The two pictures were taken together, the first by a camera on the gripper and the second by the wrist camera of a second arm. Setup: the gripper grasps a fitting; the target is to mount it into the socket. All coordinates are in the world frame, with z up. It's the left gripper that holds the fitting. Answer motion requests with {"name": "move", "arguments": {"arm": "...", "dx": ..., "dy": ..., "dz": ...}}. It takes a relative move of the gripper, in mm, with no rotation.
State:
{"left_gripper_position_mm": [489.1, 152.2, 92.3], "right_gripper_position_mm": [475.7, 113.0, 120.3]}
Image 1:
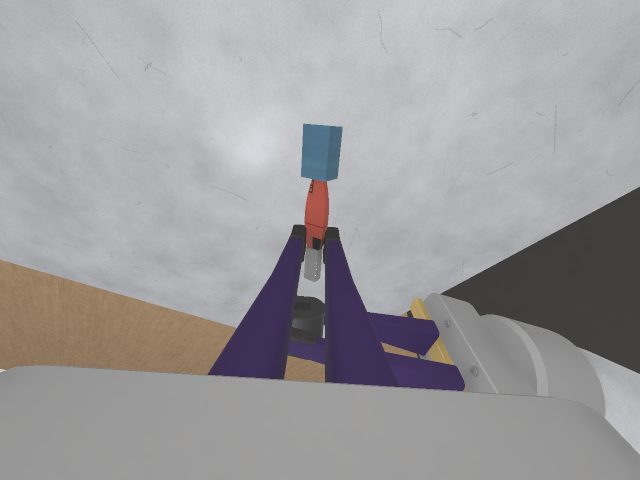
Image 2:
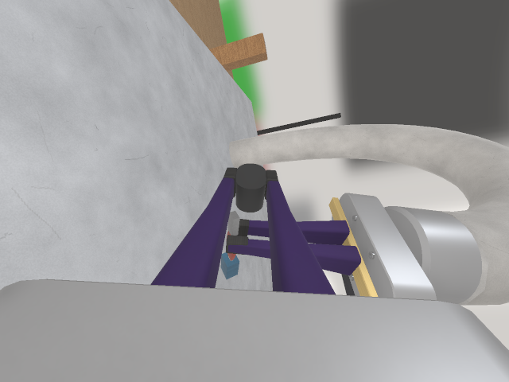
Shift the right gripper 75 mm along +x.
{"name": "move", "arguments": {"arm": "right", "dx": 75.0, "dy": 0.0, "dz": 0.0}}
